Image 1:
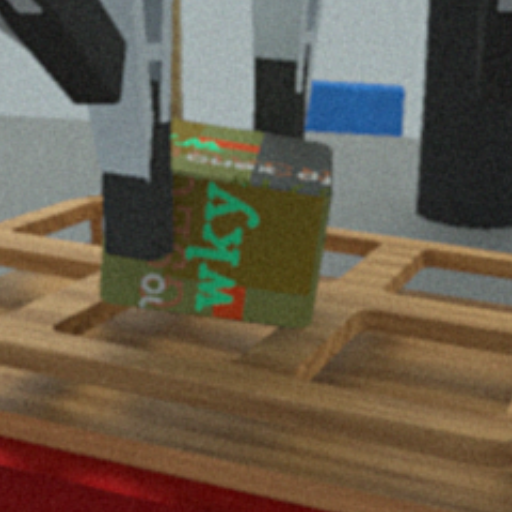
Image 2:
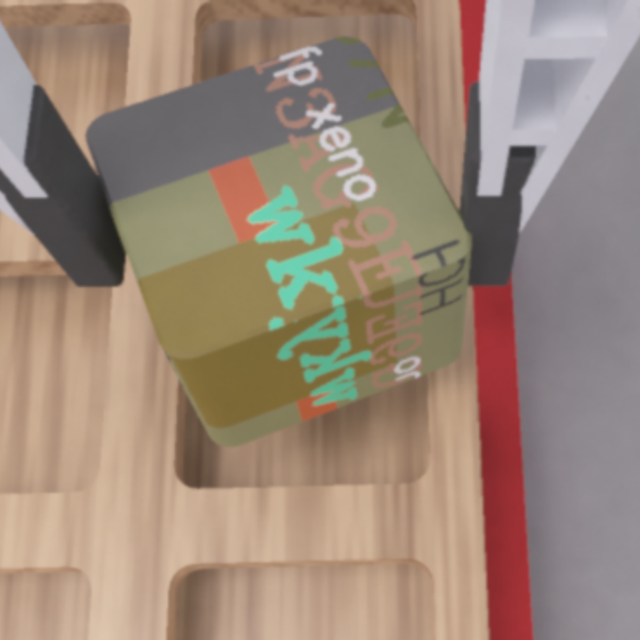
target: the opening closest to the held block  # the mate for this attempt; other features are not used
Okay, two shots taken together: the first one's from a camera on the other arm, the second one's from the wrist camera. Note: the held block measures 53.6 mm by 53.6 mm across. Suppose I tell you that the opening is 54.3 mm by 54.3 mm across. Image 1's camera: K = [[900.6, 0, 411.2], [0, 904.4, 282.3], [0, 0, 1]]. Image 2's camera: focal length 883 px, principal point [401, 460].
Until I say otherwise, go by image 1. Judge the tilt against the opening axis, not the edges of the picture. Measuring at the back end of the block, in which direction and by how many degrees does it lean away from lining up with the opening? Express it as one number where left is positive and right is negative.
-6°
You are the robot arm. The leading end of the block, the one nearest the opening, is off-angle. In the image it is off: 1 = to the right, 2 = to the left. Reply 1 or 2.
2
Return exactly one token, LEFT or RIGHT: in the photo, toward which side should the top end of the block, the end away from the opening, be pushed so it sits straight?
LEFT
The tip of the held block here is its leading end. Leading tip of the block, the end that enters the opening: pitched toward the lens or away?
Away
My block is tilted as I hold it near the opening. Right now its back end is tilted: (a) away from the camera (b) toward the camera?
b
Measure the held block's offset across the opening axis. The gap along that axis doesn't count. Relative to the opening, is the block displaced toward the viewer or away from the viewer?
Toward the viewer
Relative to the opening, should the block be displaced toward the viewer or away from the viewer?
Away from the viewer
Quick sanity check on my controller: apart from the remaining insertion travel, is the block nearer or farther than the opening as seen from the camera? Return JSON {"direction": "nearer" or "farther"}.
{"direction": "nearer"}
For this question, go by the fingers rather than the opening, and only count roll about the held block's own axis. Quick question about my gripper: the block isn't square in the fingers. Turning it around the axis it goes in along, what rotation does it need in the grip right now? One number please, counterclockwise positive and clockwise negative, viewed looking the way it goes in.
-24°
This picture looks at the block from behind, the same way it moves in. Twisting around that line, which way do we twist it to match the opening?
Clockwise.
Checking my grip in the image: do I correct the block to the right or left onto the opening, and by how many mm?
Left, 8.2 mm
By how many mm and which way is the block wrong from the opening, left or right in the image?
8.2 mm right
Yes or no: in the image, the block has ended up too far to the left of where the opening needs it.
No
